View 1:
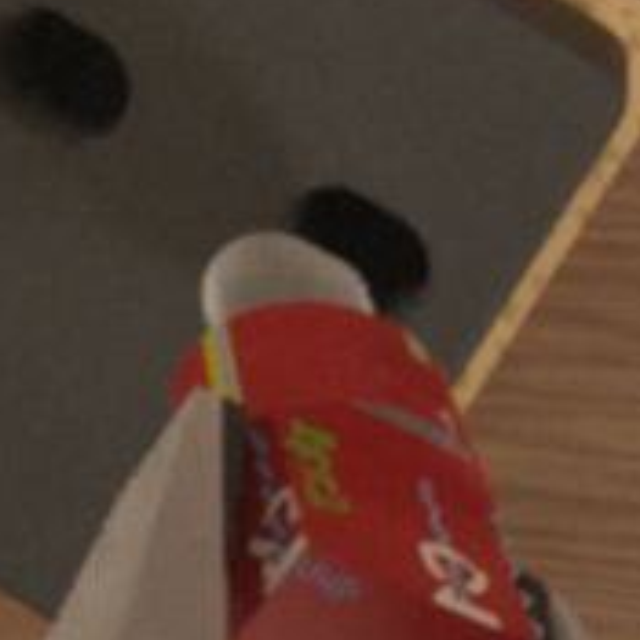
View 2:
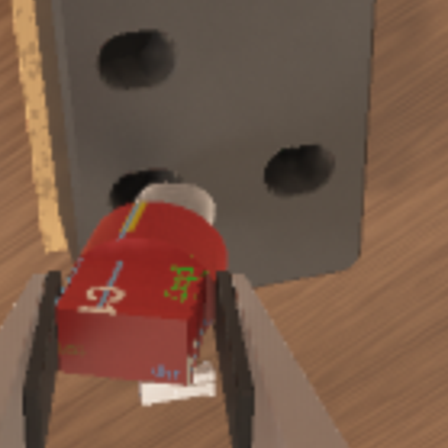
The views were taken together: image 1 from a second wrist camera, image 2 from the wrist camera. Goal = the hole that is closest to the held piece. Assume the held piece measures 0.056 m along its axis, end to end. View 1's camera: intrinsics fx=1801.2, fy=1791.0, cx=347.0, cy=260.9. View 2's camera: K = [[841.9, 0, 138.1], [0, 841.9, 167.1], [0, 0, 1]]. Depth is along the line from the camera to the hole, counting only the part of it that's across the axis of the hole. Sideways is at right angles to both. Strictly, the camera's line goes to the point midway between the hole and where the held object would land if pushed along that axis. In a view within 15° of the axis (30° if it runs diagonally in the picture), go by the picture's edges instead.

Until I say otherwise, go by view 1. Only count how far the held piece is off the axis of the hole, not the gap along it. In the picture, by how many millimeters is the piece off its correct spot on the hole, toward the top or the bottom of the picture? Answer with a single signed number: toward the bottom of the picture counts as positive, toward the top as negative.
+1 mm

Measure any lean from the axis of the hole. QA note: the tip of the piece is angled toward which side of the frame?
Left

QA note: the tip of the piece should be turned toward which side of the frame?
Right

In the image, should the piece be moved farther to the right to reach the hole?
Yes

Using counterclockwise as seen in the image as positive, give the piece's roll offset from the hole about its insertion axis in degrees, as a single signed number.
-3

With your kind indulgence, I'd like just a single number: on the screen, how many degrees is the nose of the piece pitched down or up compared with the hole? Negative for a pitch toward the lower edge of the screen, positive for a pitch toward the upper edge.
+17°

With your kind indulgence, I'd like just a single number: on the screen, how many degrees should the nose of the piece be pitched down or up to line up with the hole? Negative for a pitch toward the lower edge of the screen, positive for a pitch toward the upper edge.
-17°

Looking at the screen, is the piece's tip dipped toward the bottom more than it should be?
No
